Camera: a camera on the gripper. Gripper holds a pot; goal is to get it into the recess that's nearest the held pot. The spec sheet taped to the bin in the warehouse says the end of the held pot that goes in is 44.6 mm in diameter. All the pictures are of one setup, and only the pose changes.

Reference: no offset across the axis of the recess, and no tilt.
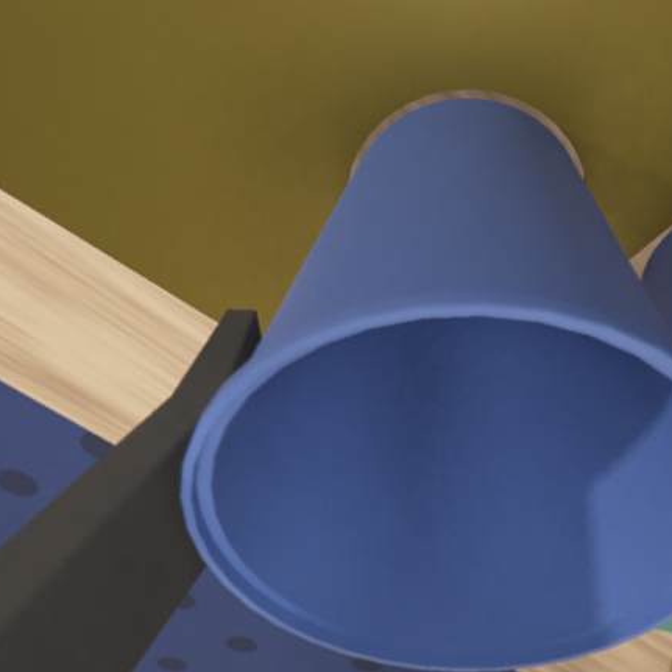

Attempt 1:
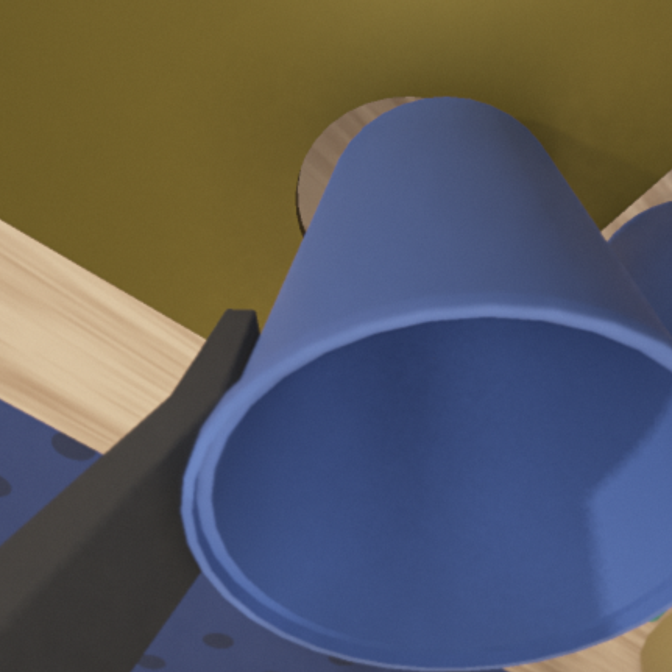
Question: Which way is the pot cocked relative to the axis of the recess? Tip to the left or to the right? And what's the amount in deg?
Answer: 2° left

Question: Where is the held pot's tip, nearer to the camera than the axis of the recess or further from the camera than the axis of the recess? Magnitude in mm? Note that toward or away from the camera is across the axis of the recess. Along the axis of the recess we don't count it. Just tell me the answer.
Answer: 4 mm nearer

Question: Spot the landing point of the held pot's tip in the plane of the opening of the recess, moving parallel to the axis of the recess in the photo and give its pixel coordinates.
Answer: [444, 201]

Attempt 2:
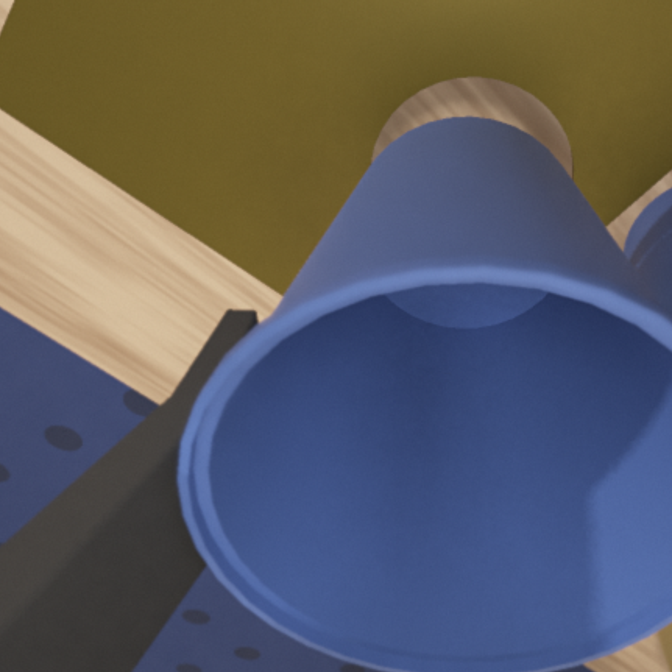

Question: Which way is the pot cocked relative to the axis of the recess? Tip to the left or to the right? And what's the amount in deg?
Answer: 0°

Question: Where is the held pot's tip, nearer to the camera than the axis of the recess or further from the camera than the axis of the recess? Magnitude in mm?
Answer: 3 mm nearer

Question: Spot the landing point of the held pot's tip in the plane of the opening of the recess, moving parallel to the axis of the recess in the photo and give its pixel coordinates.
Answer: [465, 172]
